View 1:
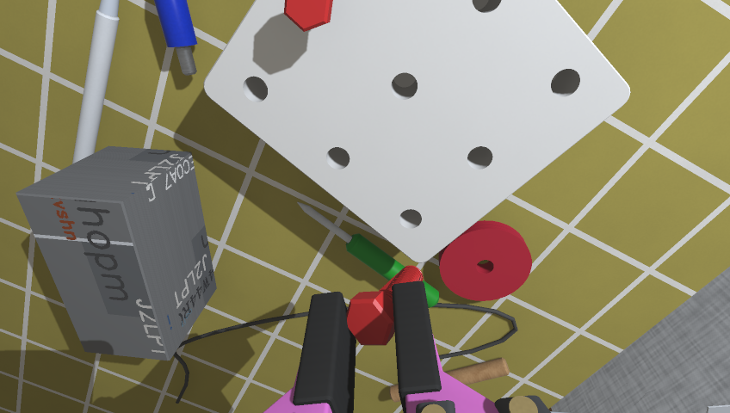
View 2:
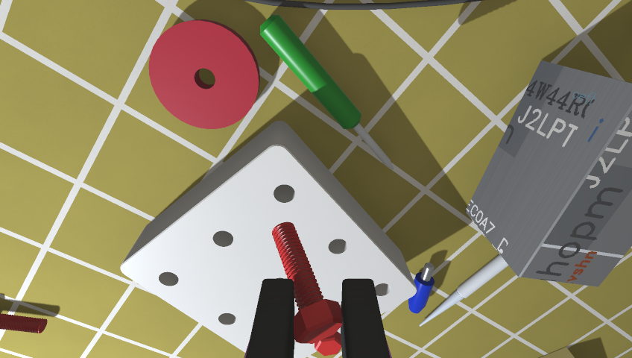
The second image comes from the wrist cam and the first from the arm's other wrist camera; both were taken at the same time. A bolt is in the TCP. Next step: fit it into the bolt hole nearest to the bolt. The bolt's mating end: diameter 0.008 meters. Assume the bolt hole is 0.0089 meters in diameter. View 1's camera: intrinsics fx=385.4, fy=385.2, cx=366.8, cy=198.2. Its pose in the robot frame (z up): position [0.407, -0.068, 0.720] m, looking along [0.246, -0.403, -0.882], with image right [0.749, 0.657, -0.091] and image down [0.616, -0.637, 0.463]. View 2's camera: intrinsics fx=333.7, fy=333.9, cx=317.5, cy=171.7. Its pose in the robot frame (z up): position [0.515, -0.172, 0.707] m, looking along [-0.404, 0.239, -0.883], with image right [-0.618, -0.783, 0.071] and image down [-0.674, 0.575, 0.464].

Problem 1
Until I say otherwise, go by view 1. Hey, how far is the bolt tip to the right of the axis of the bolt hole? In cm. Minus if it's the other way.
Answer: 0.03

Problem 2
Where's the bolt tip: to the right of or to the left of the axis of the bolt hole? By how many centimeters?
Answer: 0.03 cm right

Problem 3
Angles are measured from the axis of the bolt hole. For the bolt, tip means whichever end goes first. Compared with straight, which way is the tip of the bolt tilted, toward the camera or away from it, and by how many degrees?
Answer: Away from the camera, 17°

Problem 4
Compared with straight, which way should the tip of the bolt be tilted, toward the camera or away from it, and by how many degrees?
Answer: Toward the camera, 17°

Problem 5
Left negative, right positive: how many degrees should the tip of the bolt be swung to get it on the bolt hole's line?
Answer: -20°

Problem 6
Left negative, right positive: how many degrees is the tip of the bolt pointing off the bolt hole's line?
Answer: 20°

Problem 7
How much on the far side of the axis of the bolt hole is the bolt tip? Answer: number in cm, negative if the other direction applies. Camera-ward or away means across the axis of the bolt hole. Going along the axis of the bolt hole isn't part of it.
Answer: 0.45

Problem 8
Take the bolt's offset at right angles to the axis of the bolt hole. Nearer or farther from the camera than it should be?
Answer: farther
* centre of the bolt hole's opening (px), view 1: (410, 219)
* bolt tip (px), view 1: (412, 276)
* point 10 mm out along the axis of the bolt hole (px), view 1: (410, 232)
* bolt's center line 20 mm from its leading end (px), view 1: (388, 300)
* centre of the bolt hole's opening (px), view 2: (284, 193)
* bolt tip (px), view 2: (282, 229)
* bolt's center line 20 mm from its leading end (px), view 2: (303, 283)
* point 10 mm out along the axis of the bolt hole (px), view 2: (283, 207)
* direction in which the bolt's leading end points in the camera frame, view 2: [-0.37, -0.69, 0.62]
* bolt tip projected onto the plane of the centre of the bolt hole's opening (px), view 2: (284, 184)
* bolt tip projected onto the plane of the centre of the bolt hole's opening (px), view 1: (411, 228)
